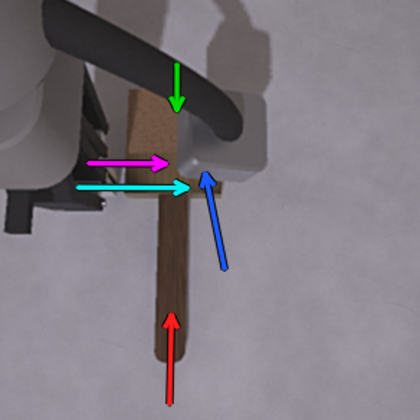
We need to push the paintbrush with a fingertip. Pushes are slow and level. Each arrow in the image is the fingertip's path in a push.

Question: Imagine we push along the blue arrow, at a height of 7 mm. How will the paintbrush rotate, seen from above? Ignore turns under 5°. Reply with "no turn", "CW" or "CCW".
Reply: CCW
